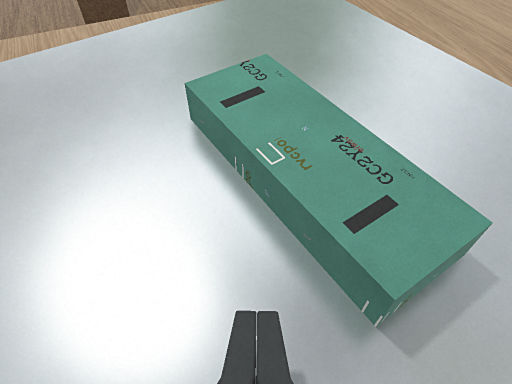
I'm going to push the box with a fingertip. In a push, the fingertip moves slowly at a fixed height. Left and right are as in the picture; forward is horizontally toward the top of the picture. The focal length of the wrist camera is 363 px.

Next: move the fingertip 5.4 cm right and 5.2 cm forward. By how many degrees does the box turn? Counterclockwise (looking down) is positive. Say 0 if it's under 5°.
19

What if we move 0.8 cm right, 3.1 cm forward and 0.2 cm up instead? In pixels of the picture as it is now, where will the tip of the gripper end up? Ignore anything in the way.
[276, 251]
